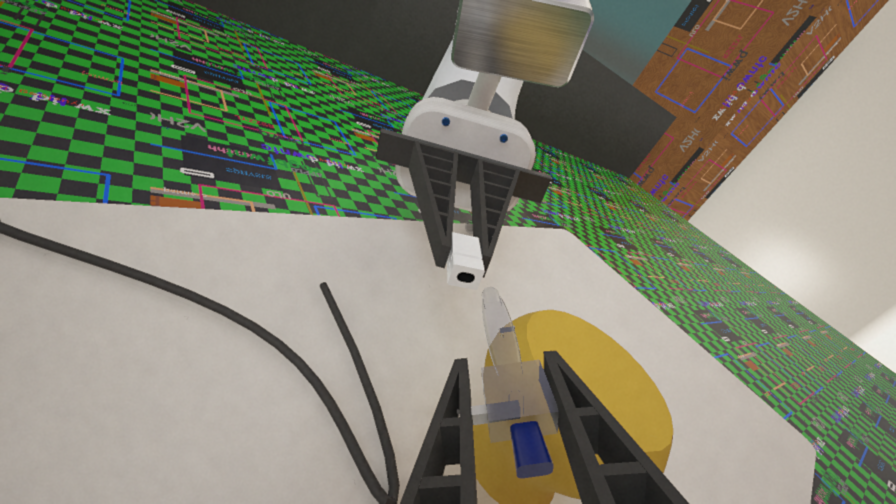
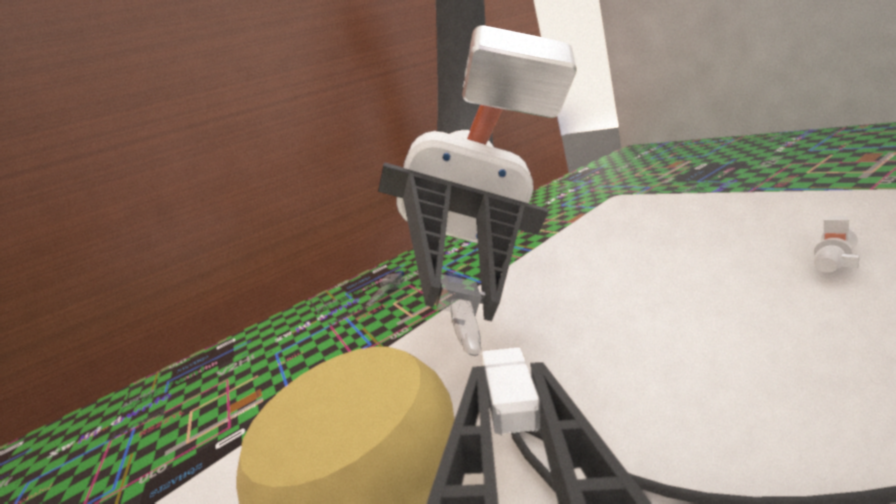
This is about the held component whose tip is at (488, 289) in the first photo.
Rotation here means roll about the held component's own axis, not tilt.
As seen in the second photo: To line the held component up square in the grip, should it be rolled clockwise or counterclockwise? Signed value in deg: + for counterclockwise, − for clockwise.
0

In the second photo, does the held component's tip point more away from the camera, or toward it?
Toward
